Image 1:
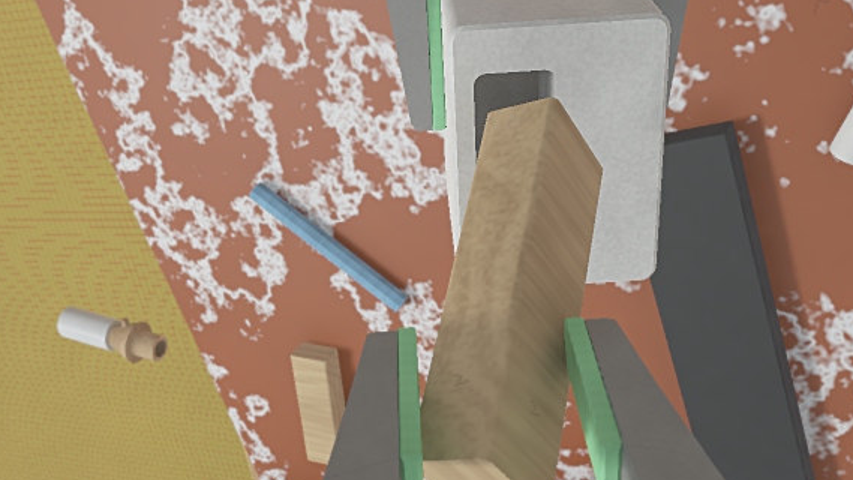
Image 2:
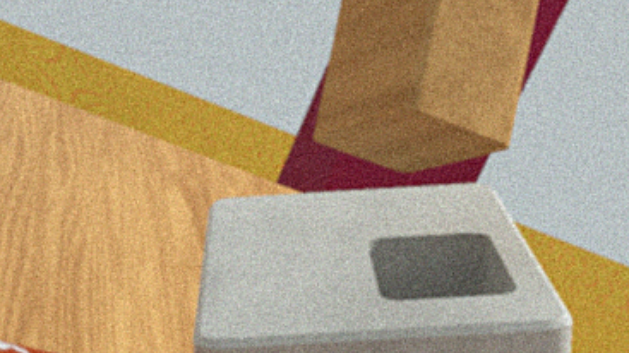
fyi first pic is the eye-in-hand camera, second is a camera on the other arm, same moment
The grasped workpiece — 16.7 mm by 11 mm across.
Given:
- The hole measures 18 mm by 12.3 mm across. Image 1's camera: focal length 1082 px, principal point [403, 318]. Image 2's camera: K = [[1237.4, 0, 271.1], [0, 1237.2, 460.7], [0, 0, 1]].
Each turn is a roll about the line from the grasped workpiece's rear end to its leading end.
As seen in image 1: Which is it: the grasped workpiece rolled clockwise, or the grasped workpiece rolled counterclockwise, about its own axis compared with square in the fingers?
Counterclockwise
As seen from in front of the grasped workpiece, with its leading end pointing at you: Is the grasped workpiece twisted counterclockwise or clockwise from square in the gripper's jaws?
Clockwise
